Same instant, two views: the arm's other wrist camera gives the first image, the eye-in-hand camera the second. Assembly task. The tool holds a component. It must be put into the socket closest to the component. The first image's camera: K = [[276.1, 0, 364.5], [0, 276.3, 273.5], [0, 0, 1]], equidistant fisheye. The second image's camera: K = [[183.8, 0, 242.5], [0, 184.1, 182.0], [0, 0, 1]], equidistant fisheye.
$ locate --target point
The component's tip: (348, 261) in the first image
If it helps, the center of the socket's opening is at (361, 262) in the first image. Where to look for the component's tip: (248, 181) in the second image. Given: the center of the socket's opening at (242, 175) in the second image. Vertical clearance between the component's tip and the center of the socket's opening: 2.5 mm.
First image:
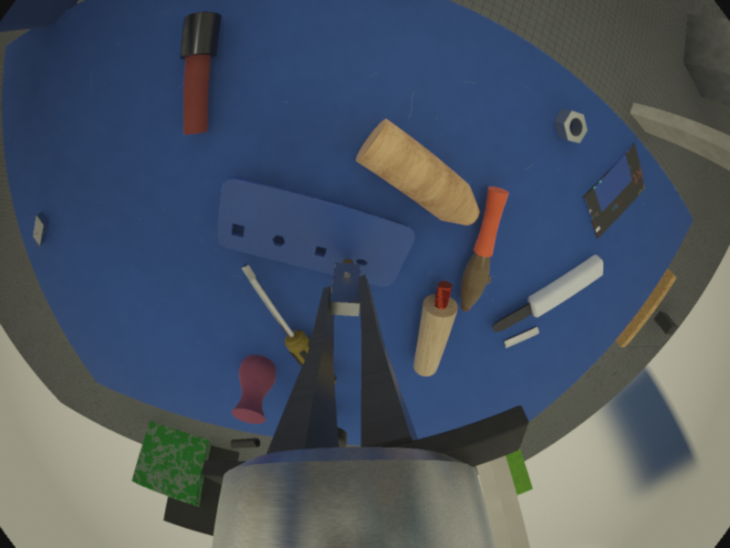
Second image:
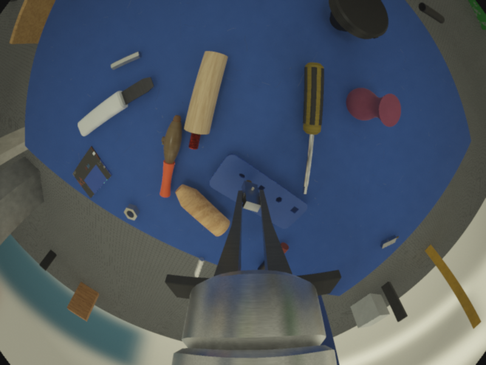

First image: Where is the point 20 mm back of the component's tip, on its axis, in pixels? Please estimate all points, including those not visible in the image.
(346, 280)

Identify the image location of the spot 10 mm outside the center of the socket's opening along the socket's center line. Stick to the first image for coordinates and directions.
(362, 271)

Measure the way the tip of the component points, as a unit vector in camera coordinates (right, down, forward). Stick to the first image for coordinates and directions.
[-0.02, -0.55, 0.83]

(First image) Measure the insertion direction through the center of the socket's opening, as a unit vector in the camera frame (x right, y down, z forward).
[-0.06, -0.58, 0.81]

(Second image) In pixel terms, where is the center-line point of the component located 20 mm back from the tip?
(250, 191)

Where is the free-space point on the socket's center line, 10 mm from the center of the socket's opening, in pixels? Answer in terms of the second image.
(242, 180)

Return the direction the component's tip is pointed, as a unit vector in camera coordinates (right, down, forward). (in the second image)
[-0.03, -0.50, 0.86]

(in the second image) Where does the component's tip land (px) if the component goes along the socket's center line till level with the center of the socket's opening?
(248, 180)

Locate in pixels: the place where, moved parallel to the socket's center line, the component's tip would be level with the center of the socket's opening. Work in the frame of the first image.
(348, 258)

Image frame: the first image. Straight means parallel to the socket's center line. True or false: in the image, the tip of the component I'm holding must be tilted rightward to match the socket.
False

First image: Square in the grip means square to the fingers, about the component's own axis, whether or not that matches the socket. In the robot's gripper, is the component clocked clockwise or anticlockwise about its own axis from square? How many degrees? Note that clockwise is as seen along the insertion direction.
Hard to tell from this view: probably between 38° clockwise and 10° clockwise. I'd look again from closer, or from another side.

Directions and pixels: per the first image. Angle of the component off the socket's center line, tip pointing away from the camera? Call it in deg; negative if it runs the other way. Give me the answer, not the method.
2

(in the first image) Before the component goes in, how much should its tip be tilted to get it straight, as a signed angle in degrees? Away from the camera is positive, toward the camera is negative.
-2°

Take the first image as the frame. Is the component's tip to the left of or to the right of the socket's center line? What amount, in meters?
0.0082 m left

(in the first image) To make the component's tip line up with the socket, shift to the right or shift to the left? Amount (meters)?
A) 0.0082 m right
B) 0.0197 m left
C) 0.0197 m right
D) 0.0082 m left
A

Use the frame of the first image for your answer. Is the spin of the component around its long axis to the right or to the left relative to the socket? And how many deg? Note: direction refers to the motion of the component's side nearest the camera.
Hard to tell from this view: somewhere between 32° left and 4° left. I'd look again from closer, or from another side.

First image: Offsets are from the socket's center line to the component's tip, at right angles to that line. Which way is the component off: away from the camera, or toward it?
toward

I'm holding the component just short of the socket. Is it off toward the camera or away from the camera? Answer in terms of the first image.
It's off toward the camera.
